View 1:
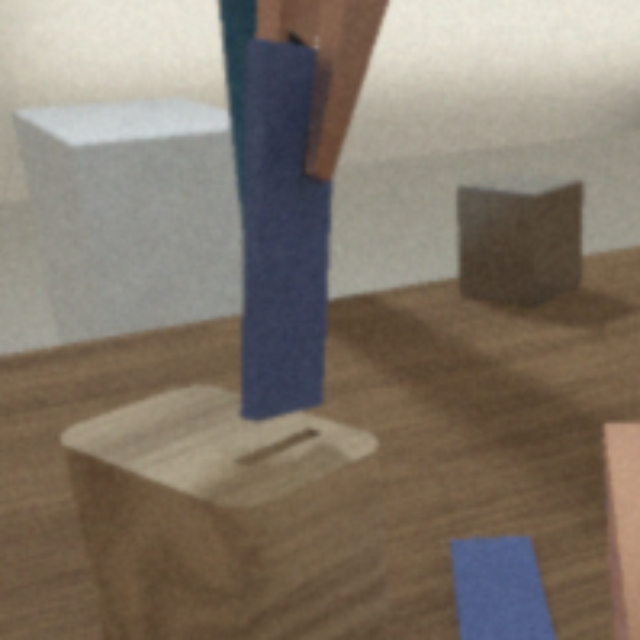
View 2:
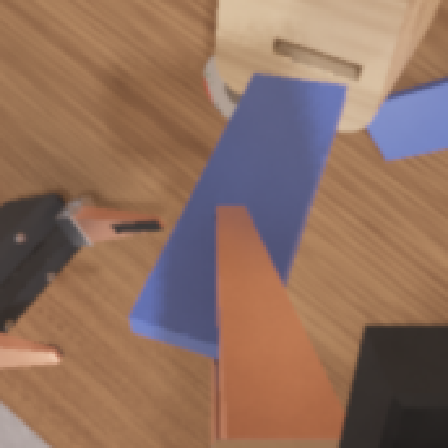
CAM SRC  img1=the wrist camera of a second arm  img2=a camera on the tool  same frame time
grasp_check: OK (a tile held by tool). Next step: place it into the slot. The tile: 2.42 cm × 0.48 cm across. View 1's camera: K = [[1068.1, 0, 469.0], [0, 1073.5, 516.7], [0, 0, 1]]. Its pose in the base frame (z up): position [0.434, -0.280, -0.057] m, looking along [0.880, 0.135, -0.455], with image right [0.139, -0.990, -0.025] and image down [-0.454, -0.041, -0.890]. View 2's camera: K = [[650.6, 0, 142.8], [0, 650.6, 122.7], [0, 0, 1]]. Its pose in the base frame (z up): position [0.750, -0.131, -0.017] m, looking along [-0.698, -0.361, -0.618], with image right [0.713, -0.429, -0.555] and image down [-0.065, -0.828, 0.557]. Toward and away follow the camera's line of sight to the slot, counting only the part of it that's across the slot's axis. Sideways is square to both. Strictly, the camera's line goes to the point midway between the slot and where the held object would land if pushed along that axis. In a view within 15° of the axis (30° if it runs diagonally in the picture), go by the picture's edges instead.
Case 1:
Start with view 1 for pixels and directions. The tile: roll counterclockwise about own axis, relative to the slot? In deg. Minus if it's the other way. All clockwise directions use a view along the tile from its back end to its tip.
7.1
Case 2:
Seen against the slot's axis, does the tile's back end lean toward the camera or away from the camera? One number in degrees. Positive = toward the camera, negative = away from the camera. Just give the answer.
-6.0
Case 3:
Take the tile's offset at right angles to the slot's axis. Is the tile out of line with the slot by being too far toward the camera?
Yes
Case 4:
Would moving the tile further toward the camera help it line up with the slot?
No
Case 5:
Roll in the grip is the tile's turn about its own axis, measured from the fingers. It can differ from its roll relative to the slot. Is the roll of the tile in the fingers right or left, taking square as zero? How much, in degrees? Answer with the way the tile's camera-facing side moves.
right, 2.4°
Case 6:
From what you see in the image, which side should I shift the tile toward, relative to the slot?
The left
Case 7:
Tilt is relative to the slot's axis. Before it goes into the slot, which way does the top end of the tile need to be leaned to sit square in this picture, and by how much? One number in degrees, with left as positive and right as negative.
7.9°
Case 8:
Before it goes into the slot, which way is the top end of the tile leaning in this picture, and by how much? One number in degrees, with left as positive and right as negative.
-7.9°
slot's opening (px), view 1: (279,446)
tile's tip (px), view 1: (282,411)
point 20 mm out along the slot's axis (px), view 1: (270,367)
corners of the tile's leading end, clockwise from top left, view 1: (240,418), (307,401), (322,405), (256,422)
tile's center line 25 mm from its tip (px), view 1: (286,305)
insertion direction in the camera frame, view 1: [0.02, 0.89, 0.46]
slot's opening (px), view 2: (315,59)
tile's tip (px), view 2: (299,85)
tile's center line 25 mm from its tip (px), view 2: (273,147)
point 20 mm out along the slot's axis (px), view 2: (283,99)
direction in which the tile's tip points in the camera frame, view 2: [0.40, -0.62, 0.67]
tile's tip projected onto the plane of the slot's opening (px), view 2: (313,67)
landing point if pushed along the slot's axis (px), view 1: (287,449)
